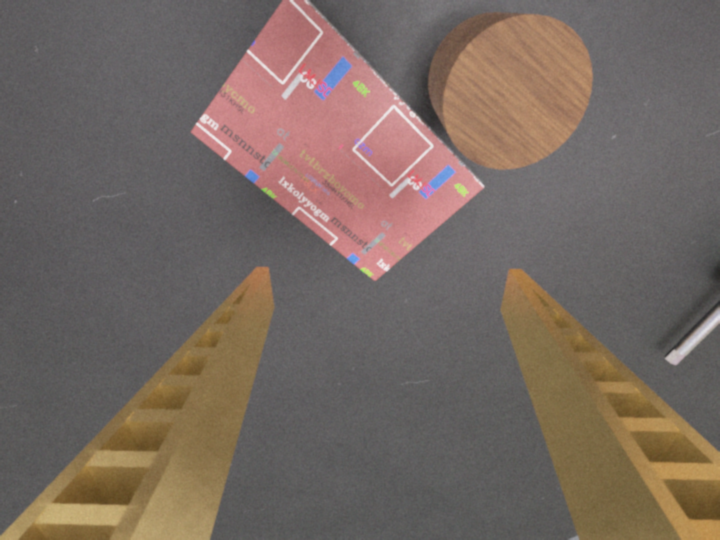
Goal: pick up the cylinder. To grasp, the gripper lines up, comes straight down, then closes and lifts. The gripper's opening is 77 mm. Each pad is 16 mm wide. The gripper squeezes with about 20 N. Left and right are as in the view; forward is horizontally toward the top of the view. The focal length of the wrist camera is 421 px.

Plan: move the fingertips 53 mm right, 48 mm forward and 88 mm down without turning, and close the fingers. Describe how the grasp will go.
It's held firmly, and lifts cleanly.

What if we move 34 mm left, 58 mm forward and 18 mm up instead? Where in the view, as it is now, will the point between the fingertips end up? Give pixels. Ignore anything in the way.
[247, 119]

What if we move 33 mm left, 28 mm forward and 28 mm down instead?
[293, 177]
